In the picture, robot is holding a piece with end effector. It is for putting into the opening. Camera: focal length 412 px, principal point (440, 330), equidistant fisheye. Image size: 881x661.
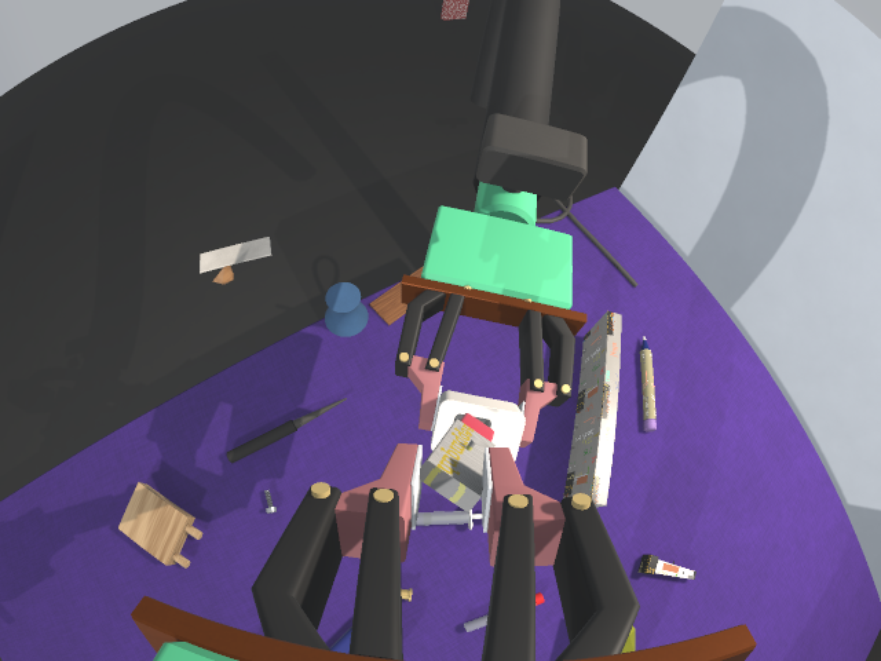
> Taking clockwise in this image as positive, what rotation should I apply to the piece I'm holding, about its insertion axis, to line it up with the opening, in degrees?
-21°
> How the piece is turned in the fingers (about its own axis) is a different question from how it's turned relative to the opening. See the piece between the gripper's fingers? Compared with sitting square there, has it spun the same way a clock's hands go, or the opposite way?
It has spun the same way as a clock's hands, by 31°.
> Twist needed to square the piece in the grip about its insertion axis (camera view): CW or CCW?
CCW
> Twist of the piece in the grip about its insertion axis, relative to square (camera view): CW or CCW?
CW
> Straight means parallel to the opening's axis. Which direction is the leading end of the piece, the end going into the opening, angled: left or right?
right
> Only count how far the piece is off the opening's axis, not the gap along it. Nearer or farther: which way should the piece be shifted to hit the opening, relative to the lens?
Farther
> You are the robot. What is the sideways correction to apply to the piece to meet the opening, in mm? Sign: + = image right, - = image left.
-2 mm
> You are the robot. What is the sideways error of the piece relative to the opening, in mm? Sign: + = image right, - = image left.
+2 mm
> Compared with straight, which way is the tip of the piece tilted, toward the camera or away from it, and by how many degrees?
Away from the camera, 5°
